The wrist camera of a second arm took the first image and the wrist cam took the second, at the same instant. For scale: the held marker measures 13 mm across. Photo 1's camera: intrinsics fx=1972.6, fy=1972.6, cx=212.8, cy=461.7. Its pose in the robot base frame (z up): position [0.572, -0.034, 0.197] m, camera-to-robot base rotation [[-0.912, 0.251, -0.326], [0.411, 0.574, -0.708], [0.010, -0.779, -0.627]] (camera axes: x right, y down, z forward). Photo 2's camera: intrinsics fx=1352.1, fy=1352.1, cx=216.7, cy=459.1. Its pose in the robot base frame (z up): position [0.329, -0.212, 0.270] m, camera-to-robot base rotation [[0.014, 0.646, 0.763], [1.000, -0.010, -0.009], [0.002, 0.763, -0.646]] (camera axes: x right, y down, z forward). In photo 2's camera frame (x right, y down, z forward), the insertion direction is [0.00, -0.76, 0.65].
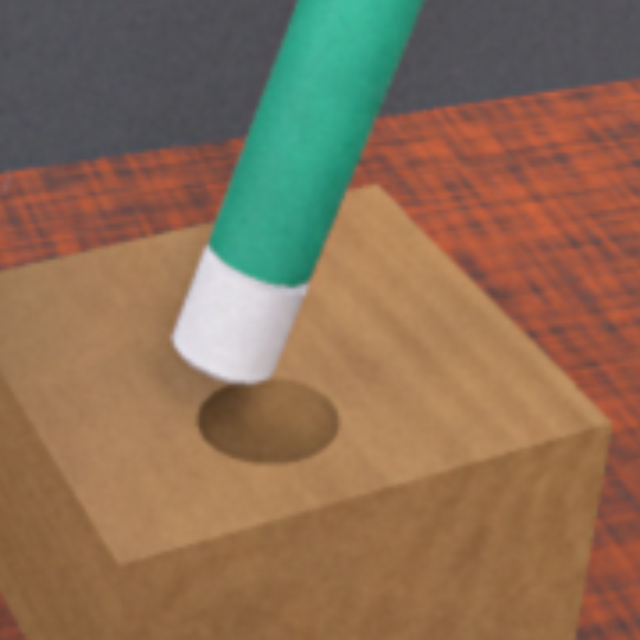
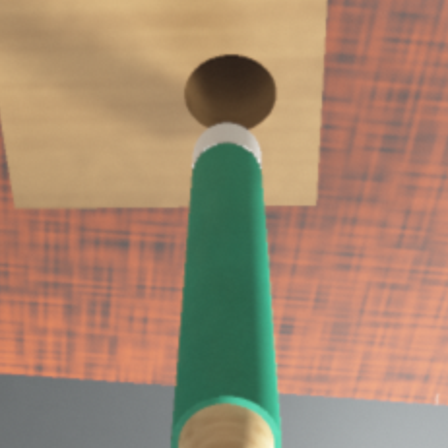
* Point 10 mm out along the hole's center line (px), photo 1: (270, 355)
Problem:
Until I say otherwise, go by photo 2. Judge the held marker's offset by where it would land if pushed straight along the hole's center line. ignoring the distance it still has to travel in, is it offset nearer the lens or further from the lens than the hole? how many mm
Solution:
further from the lens, 6 mm
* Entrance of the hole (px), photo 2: (230, 94)
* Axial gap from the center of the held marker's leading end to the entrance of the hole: 11 mm
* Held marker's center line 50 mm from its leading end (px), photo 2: (226, 245)
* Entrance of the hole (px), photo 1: (268, 420)
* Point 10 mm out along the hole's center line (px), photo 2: (230, 125)
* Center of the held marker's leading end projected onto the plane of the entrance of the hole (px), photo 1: (219, 428)
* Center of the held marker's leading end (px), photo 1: (220, 359)
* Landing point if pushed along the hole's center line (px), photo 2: (226, 122)
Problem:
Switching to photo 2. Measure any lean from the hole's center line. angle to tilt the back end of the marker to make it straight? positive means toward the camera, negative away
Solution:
-21°
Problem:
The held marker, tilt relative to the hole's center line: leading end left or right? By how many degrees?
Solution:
0°
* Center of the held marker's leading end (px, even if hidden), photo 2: (227, 155)
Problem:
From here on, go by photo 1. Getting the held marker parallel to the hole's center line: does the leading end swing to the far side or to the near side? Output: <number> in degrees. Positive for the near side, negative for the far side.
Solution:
-10
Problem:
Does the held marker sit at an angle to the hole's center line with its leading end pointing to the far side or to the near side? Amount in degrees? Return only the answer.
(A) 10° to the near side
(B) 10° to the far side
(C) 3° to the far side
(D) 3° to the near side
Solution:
A
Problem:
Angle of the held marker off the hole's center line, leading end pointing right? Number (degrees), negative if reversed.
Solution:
-18
